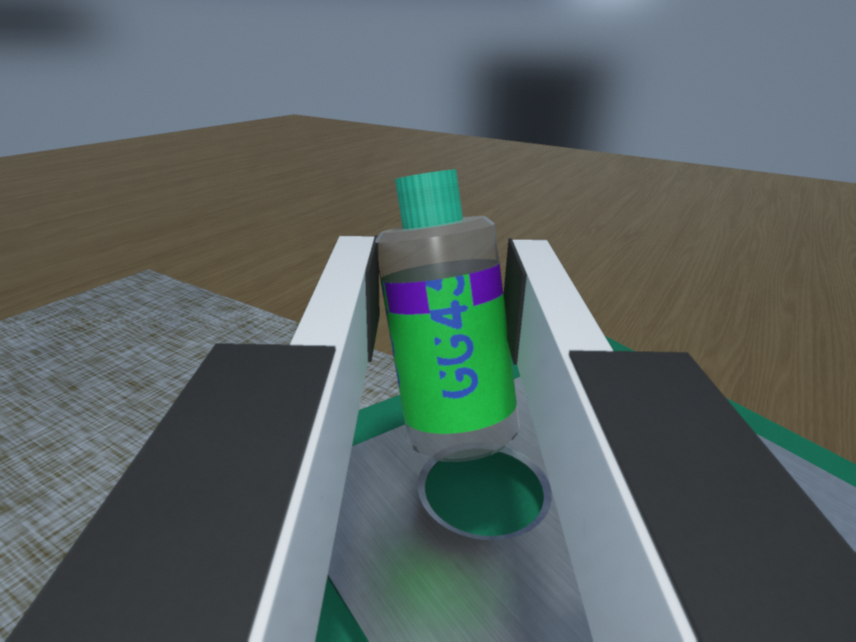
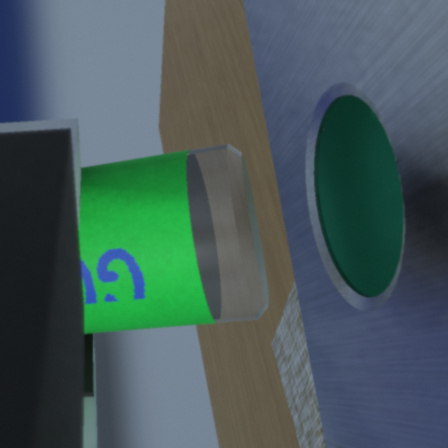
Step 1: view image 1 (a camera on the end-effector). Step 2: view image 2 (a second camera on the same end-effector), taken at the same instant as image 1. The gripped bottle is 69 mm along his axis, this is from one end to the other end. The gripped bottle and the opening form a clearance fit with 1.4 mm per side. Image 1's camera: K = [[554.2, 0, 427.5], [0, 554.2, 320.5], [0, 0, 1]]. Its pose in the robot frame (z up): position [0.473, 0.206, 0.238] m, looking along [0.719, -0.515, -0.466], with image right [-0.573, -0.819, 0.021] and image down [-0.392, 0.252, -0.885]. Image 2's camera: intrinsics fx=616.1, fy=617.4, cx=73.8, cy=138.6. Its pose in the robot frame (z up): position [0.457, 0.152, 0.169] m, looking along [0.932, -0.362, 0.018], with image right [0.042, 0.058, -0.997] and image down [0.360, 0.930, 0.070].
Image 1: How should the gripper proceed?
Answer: Swing the gripped bottle's back end 12 deg right and 14 deg to the near side, pivoting on its leading end. Move the gripped bottle 6.4 mm right and 2.3 mm to the near side. Then push it straight in.
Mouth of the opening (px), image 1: (484, 485)
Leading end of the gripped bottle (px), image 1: (464, 438)
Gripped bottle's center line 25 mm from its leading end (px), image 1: (451, 349)
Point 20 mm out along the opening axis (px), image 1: (489, 428)
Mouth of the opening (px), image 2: (346, 194)
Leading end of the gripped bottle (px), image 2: (255, 227)
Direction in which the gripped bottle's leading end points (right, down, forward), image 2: [0.94, -0.17, -0.30]
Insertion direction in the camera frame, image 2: [1.00, -0.07, -0.02]
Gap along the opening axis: 14.0 mm
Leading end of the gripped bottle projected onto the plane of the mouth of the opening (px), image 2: (337, 222)
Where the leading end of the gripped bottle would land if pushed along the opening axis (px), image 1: (461, 477)
